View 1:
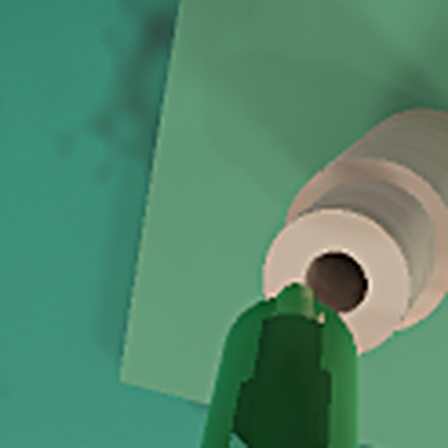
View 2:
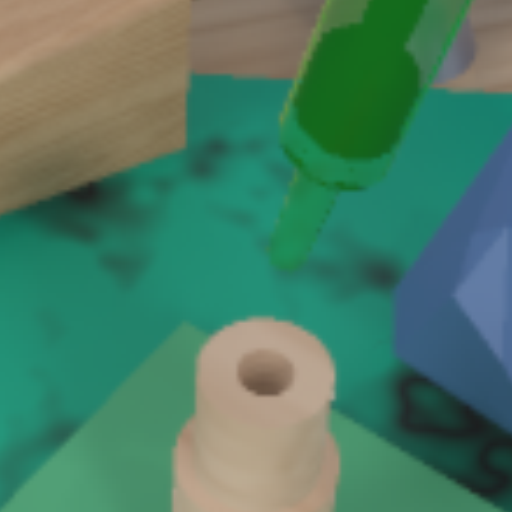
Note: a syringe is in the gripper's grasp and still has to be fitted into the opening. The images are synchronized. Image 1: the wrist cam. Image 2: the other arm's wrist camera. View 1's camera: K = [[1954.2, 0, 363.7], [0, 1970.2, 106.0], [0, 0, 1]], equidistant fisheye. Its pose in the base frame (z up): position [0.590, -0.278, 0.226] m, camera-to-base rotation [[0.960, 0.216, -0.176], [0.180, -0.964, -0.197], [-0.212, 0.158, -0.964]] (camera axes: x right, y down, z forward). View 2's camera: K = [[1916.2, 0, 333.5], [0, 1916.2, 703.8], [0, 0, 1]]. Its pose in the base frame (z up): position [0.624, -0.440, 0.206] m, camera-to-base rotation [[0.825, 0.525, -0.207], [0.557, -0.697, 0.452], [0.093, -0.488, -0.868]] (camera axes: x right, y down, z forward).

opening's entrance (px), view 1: (335, 283)
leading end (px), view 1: (296, 303)
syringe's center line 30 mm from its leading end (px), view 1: (284, 413)
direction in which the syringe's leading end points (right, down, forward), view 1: [0.00, -0.17, 0.99]
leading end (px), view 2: (285, 255)
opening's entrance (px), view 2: (265, 372)
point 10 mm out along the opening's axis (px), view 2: (272, 307)
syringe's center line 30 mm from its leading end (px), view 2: (380, 40)
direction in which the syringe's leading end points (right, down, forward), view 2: [-0.29, 0.39, 0.88]
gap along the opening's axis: 15.5 mm
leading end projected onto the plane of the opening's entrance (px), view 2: (275, 358)
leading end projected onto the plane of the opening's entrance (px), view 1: (336, 261)
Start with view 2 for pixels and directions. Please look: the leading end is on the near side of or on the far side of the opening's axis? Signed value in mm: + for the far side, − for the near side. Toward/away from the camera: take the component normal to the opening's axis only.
1.9
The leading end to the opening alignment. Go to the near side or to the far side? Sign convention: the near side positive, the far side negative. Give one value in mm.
1.9
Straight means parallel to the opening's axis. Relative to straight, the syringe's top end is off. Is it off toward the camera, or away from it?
toward
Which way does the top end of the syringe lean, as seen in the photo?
Right
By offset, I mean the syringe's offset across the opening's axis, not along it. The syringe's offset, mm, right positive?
0.8 mm
